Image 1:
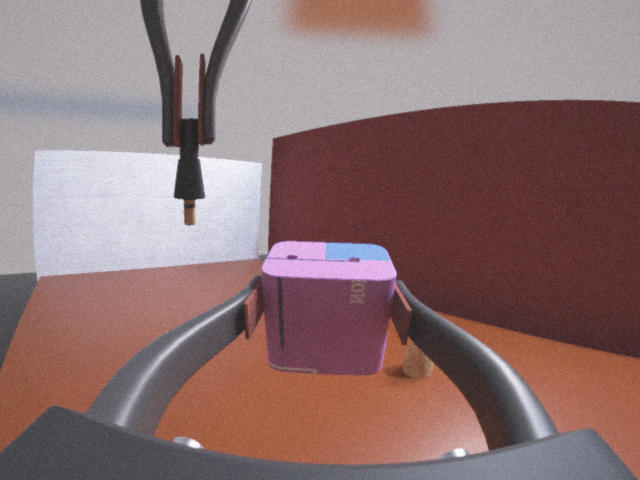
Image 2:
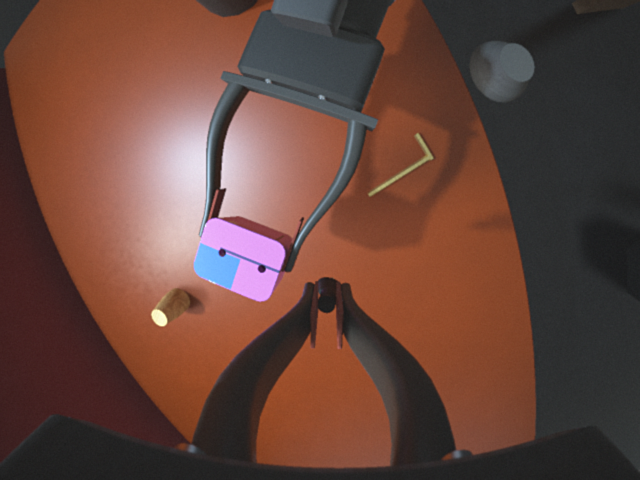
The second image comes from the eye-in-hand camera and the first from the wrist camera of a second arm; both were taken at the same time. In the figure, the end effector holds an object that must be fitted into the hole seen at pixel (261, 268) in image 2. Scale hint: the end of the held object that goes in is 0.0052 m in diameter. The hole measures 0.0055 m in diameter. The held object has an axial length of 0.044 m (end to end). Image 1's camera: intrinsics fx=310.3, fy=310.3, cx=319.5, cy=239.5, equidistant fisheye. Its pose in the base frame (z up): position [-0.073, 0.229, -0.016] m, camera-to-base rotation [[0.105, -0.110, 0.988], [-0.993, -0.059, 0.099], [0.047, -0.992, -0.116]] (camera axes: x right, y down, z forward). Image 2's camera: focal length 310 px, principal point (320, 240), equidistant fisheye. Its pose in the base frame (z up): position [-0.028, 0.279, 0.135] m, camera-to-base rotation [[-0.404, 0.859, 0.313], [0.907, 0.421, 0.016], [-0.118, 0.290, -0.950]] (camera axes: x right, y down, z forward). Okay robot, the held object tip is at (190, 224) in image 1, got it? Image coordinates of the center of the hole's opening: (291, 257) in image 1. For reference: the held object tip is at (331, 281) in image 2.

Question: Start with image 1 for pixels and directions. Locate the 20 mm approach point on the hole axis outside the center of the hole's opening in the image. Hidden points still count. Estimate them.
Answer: (291, 214)
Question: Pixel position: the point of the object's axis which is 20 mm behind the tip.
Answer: (188, 177)
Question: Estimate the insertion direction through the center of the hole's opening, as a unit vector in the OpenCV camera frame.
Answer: [-0.02, 0.95, 0.33]
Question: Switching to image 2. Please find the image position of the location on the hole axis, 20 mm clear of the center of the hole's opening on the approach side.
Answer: (254, 275)
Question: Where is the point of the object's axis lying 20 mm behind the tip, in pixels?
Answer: (329, 290)
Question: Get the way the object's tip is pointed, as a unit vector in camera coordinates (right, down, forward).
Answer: [0.08, -0.10, 0.99]
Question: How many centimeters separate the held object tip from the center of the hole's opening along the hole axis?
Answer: 1.81 cm
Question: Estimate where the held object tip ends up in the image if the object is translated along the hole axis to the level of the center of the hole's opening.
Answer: (331, 274)
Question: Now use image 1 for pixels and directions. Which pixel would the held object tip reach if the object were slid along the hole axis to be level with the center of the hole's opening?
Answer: (194, 263)
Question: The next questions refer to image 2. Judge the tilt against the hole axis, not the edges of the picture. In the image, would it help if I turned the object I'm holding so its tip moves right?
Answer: No
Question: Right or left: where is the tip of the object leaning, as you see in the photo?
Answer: right
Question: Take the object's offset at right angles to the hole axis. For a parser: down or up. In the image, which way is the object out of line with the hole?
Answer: down
